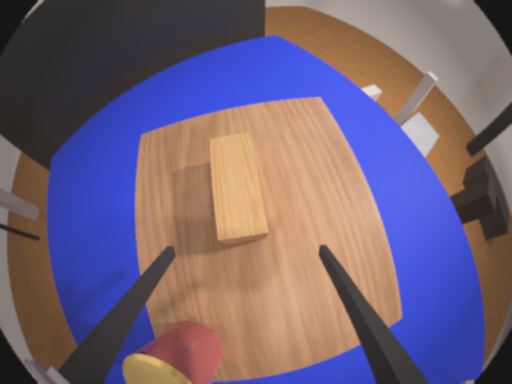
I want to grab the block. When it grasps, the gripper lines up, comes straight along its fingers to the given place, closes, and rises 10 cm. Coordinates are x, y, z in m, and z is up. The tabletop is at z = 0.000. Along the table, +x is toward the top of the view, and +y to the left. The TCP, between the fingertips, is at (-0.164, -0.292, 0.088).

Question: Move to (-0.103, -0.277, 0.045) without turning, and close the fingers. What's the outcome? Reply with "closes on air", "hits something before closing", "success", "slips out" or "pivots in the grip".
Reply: success

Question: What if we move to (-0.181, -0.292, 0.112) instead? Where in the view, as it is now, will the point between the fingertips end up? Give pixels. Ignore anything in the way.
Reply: (241, 280)

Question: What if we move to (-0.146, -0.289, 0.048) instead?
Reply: (244, 236)
